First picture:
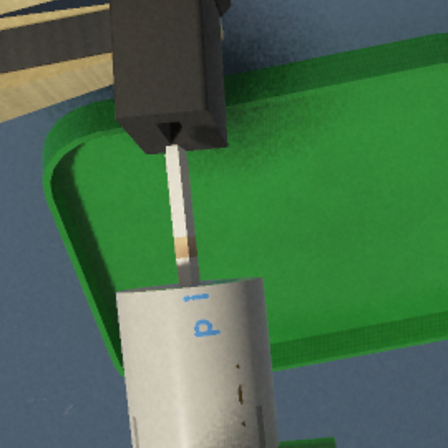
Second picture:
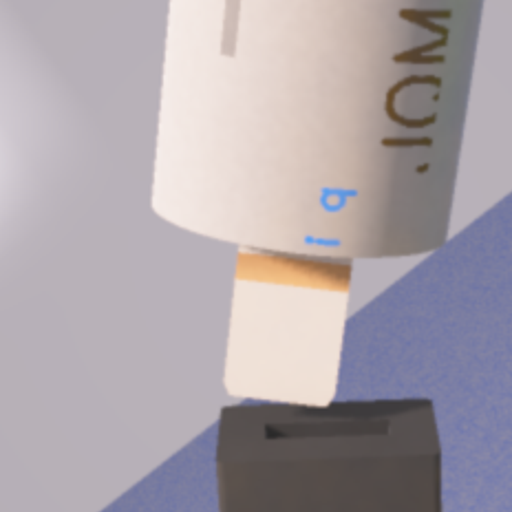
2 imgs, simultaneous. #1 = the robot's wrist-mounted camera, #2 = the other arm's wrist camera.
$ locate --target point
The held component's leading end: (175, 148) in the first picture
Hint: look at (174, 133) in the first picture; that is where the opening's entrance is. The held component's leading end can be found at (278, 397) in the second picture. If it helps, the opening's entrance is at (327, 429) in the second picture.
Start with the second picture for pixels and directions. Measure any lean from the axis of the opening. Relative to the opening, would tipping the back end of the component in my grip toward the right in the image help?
No

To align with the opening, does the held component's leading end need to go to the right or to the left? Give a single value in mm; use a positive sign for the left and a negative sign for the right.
-3.8

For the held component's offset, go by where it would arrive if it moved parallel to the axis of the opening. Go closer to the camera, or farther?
Closer.

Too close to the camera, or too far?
Too far.
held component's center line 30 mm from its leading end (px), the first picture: (204, 418)
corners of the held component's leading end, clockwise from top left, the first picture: (165, 146), (177, 145), (185, 150), (174, 151)
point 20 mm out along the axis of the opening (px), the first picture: (185, 309)
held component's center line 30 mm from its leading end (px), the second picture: (324, 24)
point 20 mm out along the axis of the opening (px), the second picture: (317, 189)
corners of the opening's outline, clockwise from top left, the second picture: (265, 424), (389, 419), (390, 434), (264, 439)
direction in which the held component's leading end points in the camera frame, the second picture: [-0.12, 0.94, 0.32]
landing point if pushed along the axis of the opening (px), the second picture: (279, 427)
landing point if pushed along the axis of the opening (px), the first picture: (174, 124)

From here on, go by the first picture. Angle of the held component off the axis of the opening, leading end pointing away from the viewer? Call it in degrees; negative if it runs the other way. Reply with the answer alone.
-9

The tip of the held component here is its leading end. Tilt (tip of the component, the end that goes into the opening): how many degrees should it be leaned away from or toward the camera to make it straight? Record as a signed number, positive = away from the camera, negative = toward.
9°
